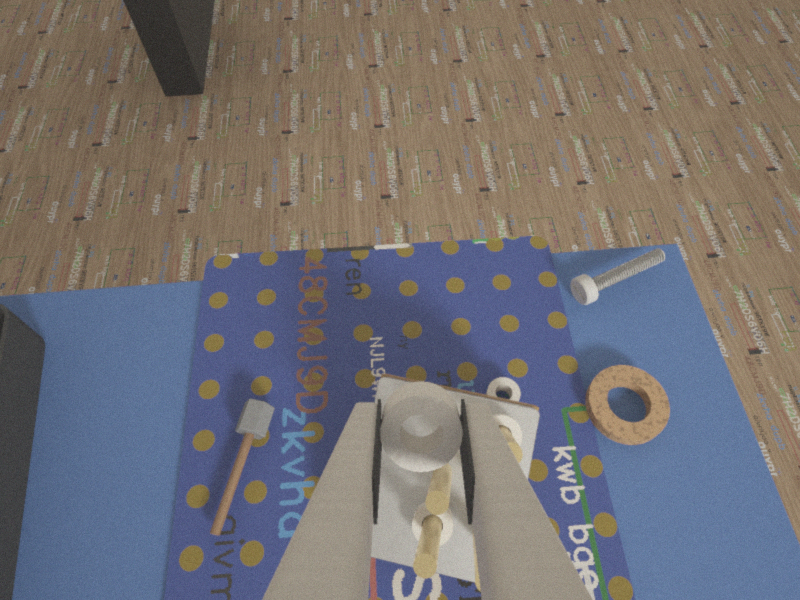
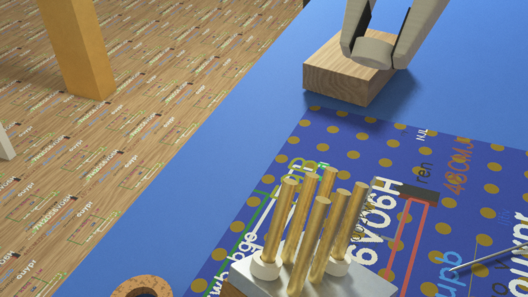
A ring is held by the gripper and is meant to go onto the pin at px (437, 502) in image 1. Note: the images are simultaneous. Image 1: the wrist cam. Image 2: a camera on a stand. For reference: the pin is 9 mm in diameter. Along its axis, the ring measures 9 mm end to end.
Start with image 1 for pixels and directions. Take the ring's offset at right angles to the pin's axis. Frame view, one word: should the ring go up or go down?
down
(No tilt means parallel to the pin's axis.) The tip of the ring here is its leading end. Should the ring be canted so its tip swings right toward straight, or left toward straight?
Right
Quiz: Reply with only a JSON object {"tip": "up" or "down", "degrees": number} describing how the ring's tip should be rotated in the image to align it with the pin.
{"tip": "down", "degrees": 18}
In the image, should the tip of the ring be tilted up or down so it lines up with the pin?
down
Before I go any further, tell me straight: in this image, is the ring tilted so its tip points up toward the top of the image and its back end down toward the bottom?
Yes
